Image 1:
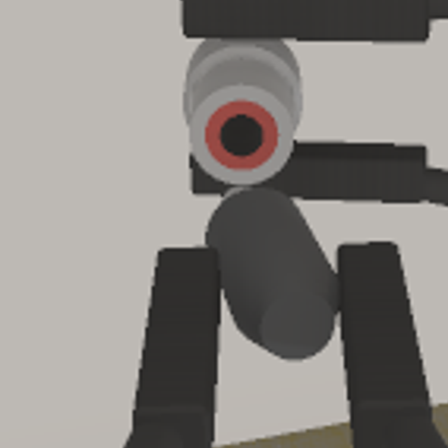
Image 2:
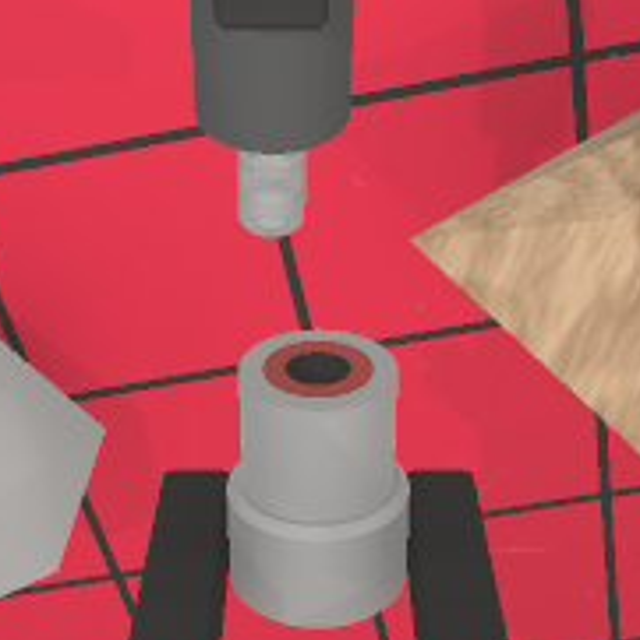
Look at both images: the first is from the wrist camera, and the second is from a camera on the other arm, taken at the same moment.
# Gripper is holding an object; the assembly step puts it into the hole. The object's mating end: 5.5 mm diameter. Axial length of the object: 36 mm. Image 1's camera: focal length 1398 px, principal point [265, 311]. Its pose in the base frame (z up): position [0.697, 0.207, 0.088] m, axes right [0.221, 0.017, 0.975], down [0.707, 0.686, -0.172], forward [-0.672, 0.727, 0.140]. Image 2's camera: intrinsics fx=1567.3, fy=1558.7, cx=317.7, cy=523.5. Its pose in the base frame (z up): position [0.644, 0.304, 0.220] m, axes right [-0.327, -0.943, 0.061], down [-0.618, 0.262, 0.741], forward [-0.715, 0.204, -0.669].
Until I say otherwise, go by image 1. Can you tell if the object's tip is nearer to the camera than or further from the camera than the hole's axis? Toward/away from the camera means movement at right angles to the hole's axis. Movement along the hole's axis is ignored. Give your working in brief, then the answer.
Image 1: tip at [240, 203], hole at [241, 135]
Image 2: tip at [271, 224], hole at [318, 368]
Let g be the gap along the axis, d the offset away from image 1's camera, and s the offset to the right in image 1
s ≈ 0.1 mm
In image 1 it looks 8.5 mm out along the axis: 0.34 g + 0.94 d = 8.5
In image 2 it looks 12.1 mm out along the axis: 0.86 g + 0.03 d - 0.51 s = 12.1
Solving: g = 14.0 mm, d = 4.0 mm
So: Further

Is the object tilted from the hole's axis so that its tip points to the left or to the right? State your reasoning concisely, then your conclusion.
Tip at [240, 203]
30 mm back along its center line: [286, 302]
If it were straight, that would be at [237, 311]
The difference has a component of 49.0 px to the right
At about 9.17 px/mm, that's 49.0 / 9.17 = 5.3 mm
Its rear end leans asin(5.3 / 30) = 10° that way, so its tip points to the left
So: Left

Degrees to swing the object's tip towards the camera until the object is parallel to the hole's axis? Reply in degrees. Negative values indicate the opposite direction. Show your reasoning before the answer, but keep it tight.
Tip at [240, 203]
30 mm back along its center line: [286, 302]
If it were straight, that would be at [237, 311]
The difference has a component of 8.8 px nearer to the camera
At about 8.23 px/mm, that's 8.8 / 8.23 = 1.1 mm
Its rear end leans asin(1.1 / 30) = 2° that way, so its tip points further from the camera
So: +2
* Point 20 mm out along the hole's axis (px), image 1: [239, 192]
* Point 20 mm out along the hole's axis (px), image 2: [318, 158]
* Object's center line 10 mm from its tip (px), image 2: [272, 121]
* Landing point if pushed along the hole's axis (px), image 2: [274, 367]
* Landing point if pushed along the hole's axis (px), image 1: [241, 162]

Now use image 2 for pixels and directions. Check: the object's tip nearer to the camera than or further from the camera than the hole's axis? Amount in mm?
Further, 0.2 mm
